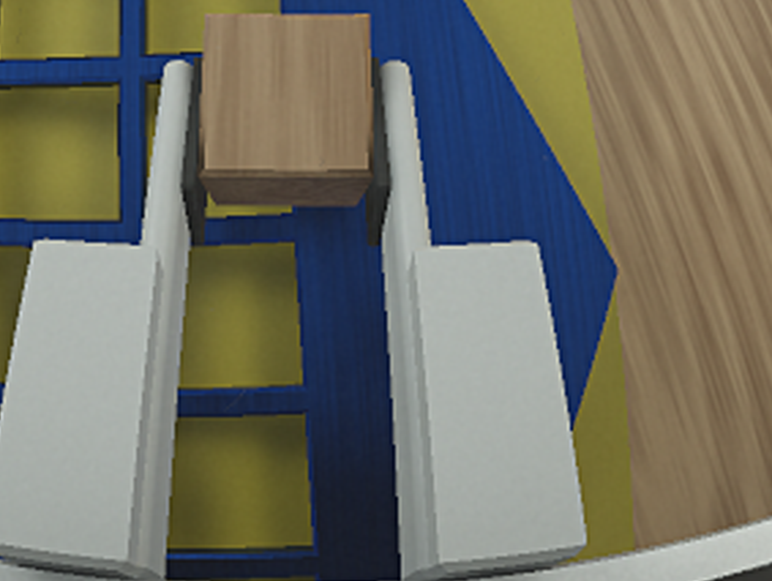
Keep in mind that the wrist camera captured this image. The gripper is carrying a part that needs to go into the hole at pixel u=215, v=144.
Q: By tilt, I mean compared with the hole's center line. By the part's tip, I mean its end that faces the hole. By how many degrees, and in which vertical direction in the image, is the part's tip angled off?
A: 2° down

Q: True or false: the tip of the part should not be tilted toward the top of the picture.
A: False

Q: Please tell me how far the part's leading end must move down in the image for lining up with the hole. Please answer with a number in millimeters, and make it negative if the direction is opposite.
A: -2

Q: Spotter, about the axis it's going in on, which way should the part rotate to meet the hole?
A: Counterclockwise
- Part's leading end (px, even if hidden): (286, 140)
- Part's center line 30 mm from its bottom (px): (286, 93)
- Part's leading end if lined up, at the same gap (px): (205, 126)
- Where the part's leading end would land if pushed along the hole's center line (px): (287, 156)
